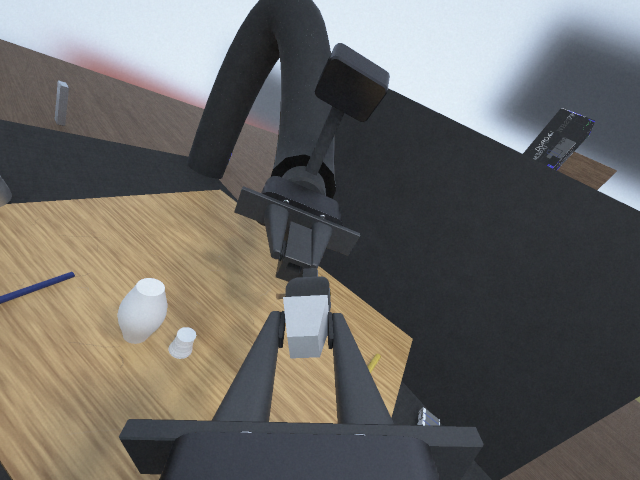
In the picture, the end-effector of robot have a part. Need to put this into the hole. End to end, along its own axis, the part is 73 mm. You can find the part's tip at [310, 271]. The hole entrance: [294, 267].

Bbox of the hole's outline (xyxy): [285, 262, 302, 273]
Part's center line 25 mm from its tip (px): [309, 290]
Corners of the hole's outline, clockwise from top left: [288, 262], [302, 267], [299, 273], [285, 268]
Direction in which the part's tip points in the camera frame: [0.04, -0.37, 0.93]
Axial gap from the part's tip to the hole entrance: 1 mm
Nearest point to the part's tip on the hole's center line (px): [294, 268]
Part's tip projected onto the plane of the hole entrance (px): [310, 270]

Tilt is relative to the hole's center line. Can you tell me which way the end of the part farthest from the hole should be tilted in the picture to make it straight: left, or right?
Right

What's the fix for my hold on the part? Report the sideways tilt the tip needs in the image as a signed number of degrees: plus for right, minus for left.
-2°

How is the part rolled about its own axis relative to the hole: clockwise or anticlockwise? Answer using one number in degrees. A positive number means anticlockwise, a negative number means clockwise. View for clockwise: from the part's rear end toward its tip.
+29

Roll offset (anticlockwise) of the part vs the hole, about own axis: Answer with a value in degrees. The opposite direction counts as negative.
+29

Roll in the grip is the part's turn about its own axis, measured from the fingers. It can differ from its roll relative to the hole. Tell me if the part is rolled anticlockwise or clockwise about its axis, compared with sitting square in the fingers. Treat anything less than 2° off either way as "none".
Anticlockwise

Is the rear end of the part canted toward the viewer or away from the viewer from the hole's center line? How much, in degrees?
Toward, 9°

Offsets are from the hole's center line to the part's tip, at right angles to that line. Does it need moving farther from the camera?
No.
